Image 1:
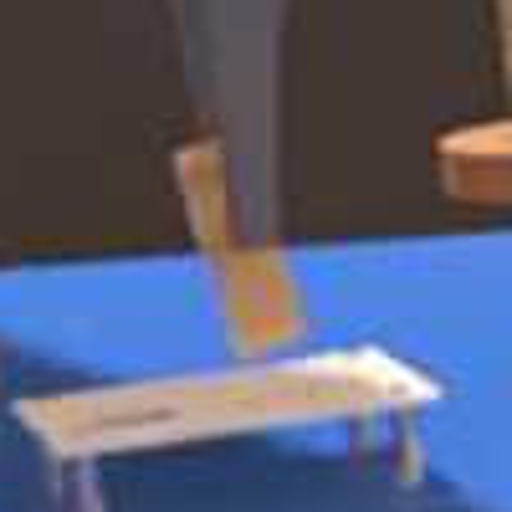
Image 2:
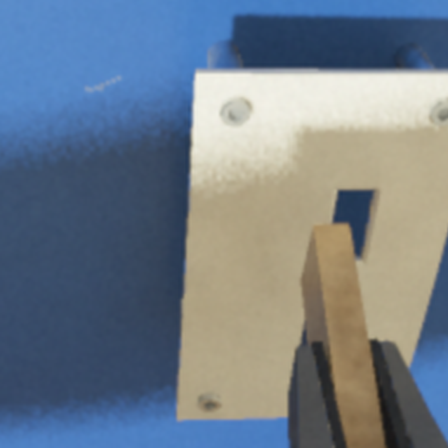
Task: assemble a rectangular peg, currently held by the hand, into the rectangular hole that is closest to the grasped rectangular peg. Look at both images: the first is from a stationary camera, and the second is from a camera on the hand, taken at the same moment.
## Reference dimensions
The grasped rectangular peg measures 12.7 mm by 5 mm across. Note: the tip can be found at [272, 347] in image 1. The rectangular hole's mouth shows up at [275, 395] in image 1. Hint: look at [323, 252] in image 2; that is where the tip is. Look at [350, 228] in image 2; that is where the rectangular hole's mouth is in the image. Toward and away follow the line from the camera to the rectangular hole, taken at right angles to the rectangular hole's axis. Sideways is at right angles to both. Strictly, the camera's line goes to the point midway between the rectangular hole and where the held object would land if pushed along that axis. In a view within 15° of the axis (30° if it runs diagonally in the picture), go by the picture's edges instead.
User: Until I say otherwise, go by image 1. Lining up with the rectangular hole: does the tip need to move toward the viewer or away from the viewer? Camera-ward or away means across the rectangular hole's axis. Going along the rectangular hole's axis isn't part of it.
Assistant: toward
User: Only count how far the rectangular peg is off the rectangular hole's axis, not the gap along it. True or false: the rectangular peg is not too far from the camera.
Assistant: False
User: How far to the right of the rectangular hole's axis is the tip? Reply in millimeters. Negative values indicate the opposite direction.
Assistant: 0.3
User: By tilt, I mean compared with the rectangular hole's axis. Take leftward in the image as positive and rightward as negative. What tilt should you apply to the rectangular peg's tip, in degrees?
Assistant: 12°
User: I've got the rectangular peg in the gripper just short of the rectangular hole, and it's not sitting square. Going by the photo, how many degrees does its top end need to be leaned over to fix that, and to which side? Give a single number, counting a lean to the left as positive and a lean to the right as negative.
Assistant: -12°
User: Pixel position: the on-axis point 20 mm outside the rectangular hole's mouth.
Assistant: [265, 287]
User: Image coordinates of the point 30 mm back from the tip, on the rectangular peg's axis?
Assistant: [222, 192]
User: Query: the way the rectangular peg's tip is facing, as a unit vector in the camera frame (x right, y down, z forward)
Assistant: [0.30, 0.93, 0.23]
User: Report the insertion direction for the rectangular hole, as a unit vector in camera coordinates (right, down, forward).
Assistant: [0.08, 0.97, 0.22]
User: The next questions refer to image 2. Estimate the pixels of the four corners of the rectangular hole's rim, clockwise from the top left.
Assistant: [337, 192], [377, 191], [362, 263], [325, 264]
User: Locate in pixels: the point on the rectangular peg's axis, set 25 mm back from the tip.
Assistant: [344, 407]
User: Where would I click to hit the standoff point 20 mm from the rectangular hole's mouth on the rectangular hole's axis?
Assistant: [381, 319]
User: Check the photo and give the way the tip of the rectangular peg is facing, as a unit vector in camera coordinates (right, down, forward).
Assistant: [0.04, -0.62, 0.79]
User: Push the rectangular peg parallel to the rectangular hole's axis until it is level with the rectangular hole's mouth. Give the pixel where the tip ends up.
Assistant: [314, 220]
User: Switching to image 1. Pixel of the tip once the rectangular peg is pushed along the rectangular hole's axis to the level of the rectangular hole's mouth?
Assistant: [275, 387]
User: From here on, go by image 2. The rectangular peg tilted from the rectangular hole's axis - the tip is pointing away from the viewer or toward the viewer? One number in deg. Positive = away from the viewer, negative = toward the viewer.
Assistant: -11
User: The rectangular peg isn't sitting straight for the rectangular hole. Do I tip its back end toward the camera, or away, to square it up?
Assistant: Toward
